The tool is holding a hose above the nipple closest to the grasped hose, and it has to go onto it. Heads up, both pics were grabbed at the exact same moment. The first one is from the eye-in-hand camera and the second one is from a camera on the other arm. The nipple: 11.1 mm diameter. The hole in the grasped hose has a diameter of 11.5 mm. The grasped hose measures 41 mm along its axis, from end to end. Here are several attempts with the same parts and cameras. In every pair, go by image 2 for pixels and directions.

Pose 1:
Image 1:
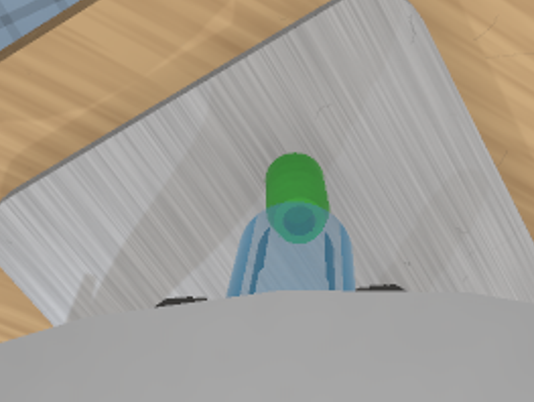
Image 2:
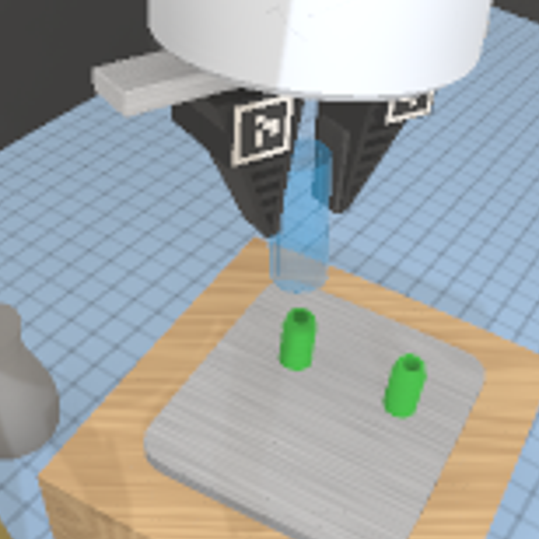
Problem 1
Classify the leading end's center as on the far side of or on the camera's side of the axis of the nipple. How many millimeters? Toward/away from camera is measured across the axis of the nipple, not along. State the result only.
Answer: 0.8 mm to the far side
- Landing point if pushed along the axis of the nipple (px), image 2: [293, 314]
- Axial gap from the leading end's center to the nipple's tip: 15.9 mm

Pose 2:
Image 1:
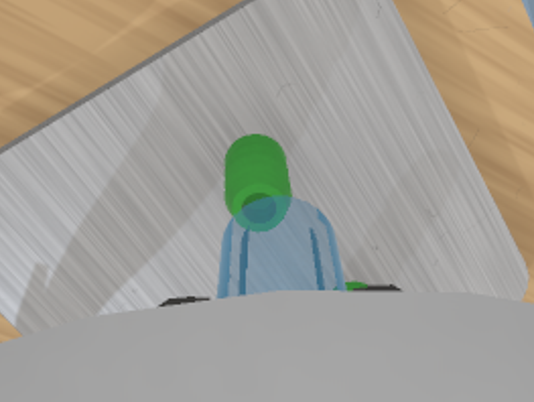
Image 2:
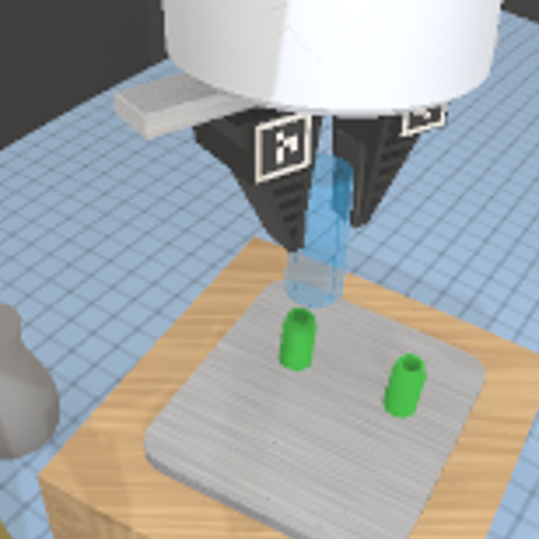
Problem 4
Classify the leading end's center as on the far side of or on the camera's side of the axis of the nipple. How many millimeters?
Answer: 0.8 mm to the far side
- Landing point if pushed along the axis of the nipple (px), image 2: [309, 316]
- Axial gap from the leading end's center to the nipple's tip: 11.1 mm

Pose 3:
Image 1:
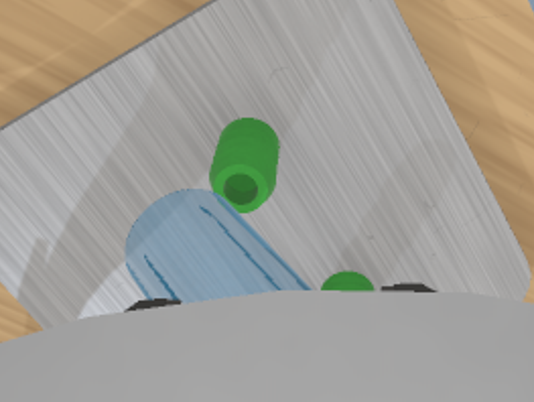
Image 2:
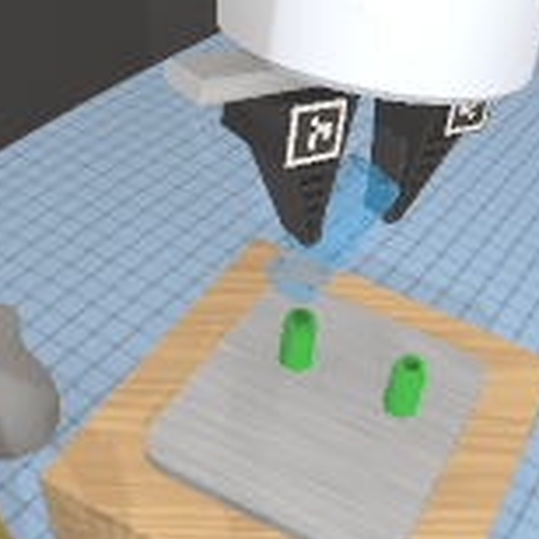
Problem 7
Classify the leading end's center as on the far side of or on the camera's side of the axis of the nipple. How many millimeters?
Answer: 4.6 mm to the camera's side
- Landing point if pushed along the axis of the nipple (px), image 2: [282, 325]
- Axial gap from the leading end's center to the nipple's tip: 16.2 mm
